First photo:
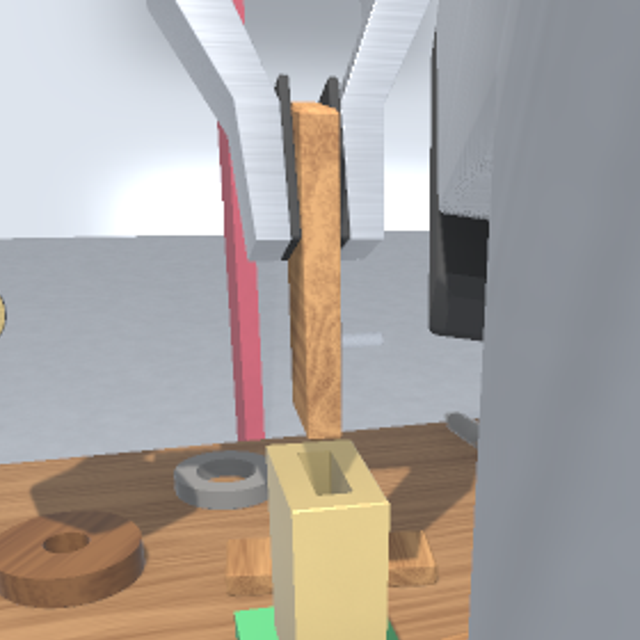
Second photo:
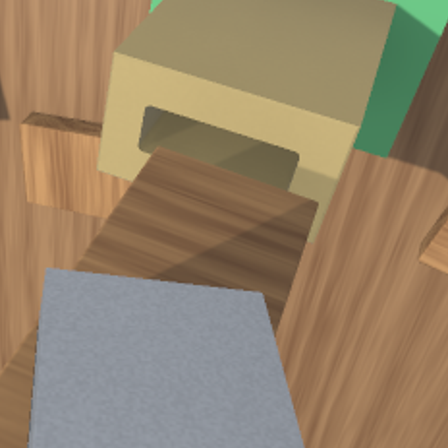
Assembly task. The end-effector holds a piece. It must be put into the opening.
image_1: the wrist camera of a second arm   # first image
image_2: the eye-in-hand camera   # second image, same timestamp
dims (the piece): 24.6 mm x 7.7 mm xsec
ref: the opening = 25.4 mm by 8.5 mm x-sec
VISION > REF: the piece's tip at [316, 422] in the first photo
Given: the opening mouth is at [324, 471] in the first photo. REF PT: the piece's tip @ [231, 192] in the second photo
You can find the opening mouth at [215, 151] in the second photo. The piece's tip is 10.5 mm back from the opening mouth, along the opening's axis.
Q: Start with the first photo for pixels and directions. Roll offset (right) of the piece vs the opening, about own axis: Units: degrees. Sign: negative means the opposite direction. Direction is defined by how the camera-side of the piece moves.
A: -1
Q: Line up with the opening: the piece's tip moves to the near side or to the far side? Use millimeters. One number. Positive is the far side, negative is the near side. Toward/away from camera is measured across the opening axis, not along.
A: -5.0
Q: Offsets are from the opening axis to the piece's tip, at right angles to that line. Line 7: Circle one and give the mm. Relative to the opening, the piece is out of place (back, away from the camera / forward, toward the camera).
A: Back, away from the camera, 5.0 mm
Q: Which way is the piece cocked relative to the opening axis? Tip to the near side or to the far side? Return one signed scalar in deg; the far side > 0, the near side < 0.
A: 0
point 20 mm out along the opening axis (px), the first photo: [322, 390]
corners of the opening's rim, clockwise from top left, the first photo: [297, 452], [330, 450], [353, 492], [316, 495]
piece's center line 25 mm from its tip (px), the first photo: [314, 316]
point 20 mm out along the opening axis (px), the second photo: [178, 218]
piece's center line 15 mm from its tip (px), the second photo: [202, 248]
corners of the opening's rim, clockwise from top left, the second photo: [145, 104], [301, 153], [285, 198], [137, 149]
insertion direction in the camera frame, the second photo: [0.37, -0.59, 0.72]
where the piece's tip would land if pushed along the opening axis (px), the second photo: [247, 158]
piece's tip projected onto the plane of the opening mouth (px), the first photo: [317, 463]
